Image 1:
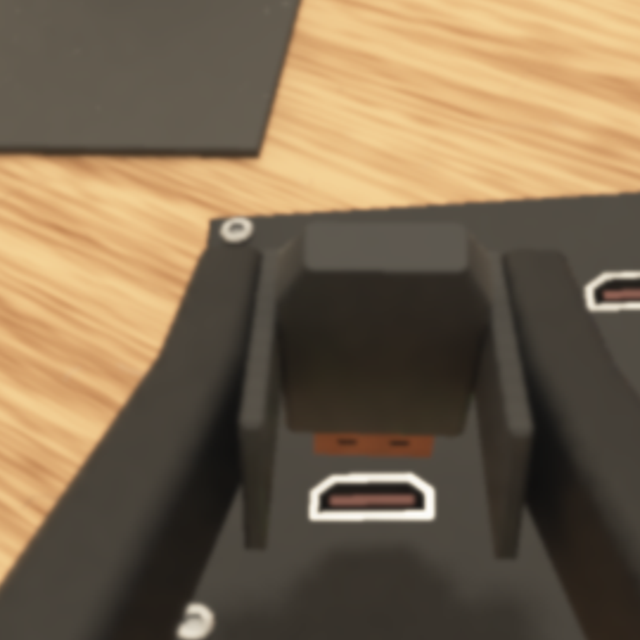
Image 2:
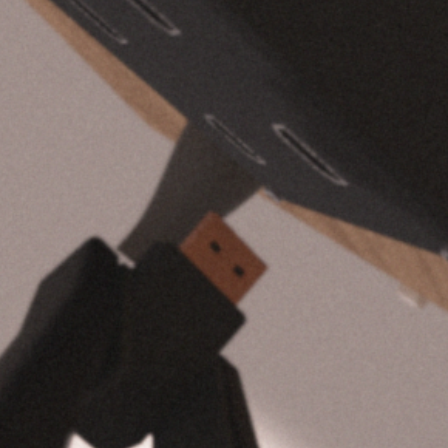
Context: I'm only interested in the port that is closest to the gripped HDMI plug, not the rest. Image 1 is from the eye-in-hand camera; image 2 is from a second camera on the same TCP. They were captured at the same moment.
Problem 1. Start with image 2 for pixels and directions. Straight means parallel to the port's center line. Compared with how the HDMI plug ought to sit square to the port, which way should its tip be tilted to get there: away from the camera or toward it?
Toward it

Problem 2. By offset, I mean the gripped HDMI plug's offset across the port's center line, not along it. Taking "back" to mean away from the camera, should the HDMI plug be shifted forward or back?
back

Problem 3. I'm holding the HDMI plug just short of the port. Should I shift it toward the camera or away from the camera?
I should shift it away from the camera.
